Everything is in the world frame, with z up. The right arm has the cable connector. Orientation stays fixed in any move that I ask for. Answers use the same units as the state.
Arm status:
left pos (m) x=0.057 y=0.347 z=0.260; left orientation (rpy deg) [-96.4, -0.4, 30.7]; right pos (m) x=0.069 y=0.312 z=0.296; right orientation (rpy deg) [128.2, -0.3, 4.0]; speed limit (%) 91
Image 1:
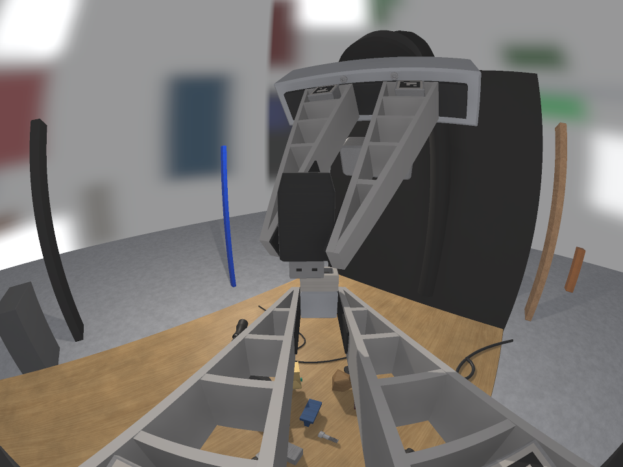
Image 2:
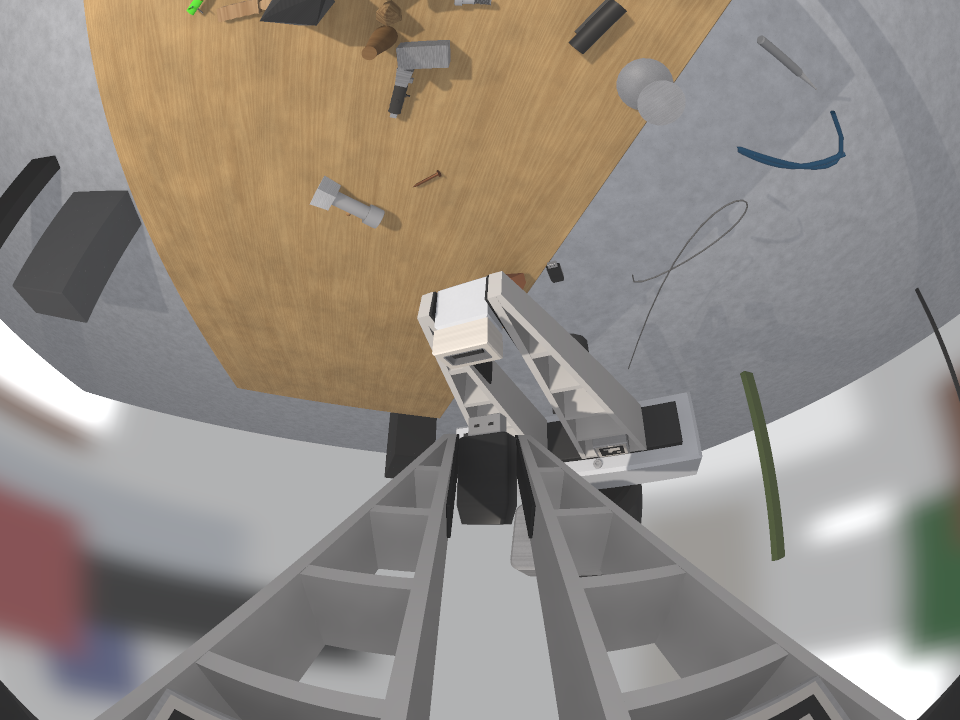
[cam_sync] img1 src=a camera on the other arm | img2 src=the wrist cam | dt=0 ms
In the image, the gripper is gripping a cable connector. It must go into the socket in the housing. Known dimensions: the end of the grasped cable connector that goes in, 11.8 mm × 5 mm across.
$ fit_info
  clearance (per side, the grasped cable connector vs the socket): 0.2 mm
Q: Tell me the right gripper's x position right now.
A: 0.069

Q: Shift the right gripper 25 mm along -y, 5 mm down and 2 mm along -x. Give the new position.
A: x=0.067 y=0.287 z=0.291
